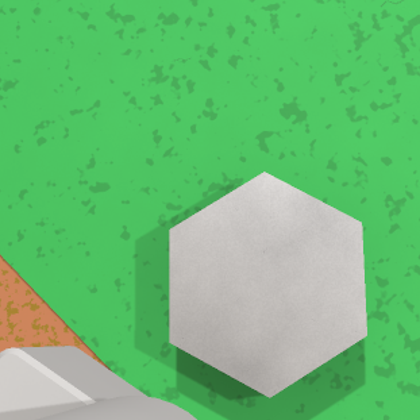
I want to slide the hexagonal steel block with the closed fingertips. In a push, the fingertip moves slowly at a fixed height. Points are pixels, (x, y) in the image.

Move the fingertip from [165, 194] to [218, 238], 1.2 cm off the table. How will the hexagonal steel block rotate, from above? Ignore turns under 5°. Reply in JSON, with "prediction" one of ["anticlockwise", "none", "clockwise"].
{"prediction": "none"}

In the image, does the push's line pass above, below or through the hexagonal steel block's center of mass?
Through it

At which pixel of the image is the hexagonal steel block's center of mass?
[268, 283]
